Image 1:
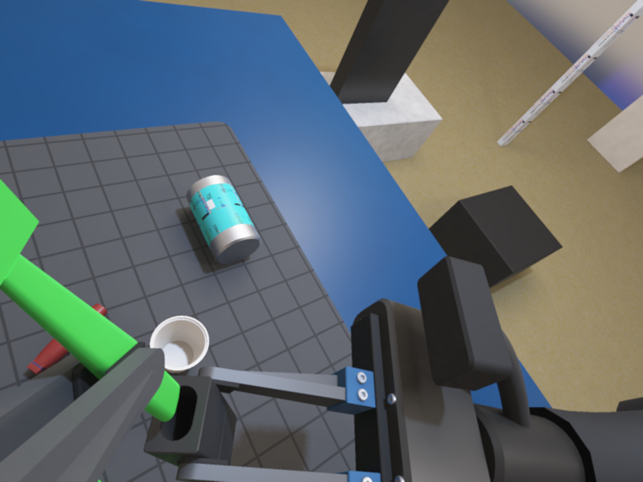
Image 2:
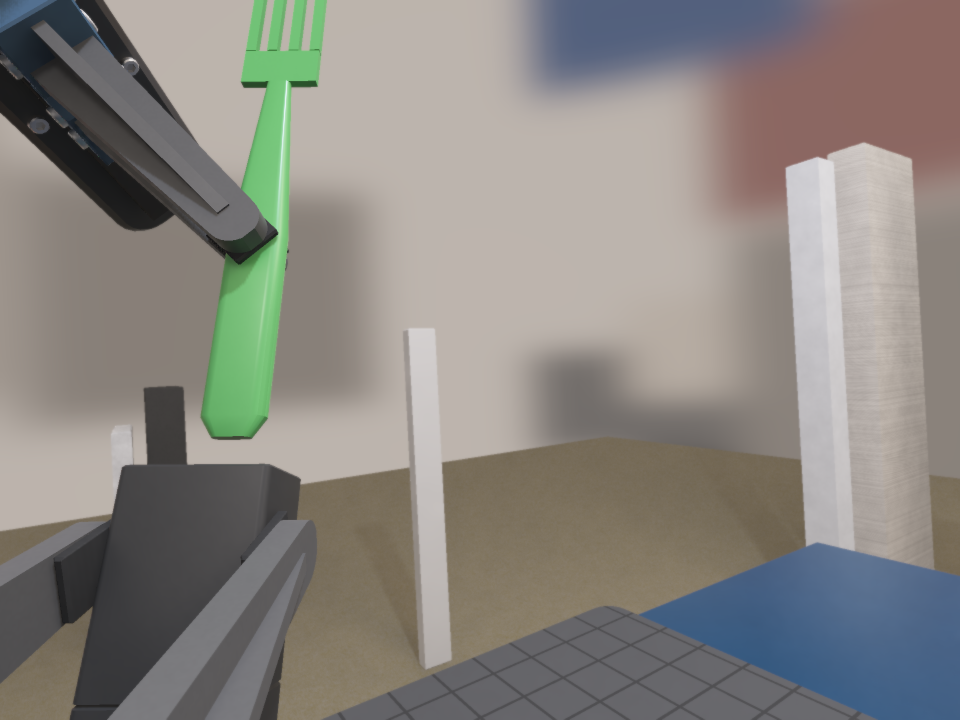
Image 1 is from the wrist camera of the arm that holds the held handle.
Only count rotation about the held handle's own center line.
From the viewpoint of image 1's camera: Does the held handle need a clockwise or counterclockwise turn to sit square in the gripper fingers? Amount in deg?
0 degrees
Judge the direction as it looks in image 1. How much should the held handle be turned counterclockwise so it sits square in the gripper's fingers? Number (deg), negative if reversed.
0
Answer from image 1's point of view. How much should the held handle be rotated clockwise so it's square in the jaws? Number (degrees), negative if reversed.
0
